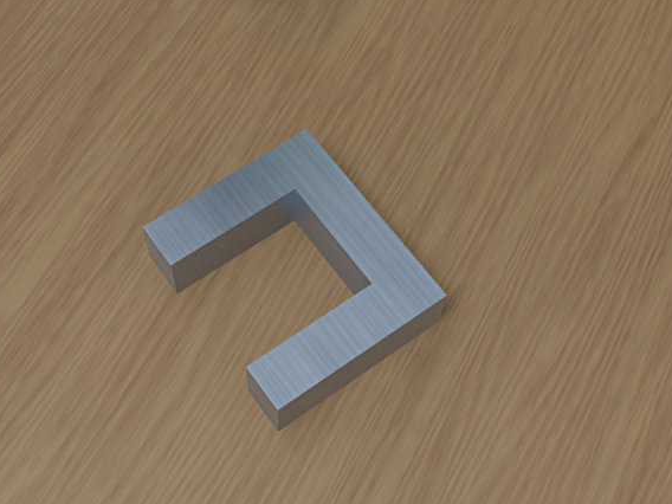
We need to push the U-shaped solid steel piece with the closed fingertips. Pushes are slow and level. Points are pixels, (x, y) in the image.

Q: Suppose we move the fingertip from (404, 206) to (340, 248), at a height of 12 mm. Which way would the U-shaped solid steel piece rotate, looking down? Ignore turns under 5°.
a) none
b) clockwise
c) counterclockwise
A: a
